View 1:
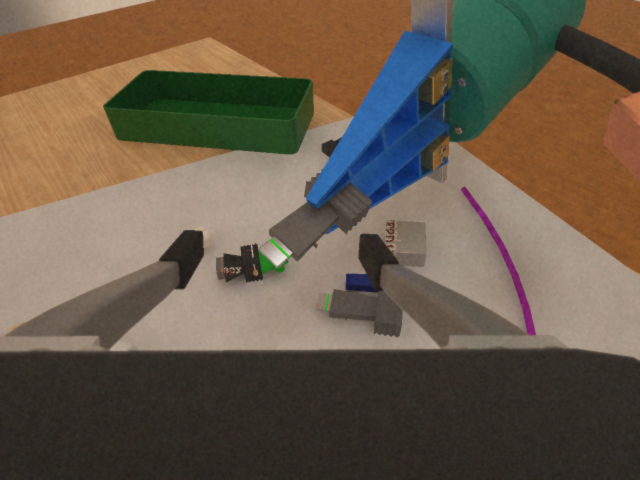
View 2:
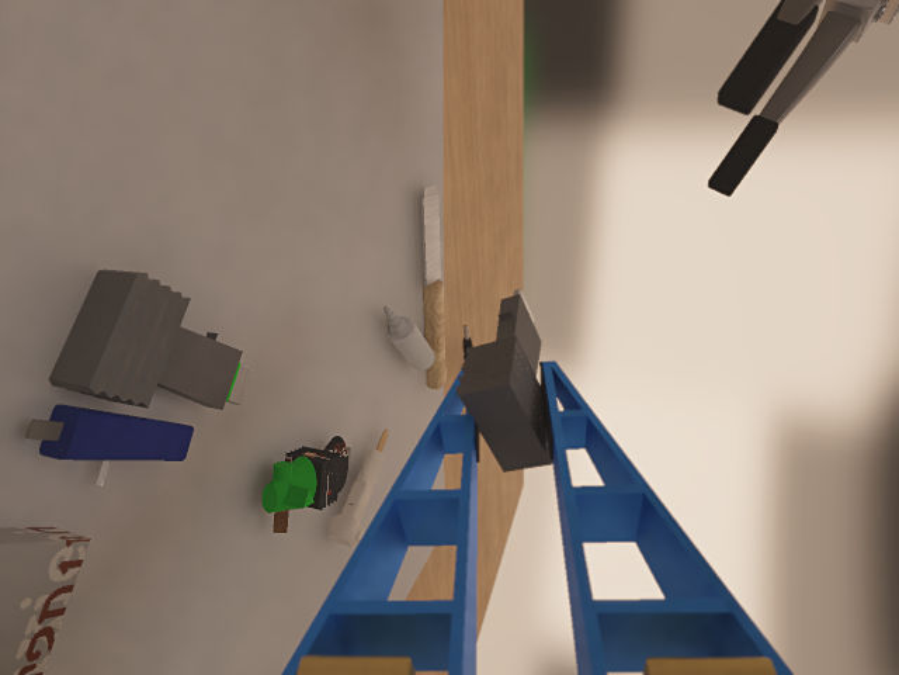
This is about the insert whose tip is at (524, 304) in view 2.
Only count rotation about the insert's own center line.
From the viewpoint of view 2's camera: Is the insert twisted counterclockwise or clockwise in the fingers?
counterclockwise

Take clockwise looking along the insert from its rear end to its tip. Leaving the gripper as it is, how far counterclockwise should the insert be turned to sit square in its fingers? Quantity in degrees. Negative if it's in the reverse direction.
-19

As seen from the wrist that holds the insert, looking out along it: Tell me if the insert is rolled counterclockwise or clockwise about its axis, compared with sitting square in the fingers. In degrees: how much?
counterclockwise, 19°

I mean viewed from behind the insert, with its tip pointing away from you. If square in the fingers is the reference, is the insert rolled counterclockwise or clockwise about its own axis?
counterclockwise
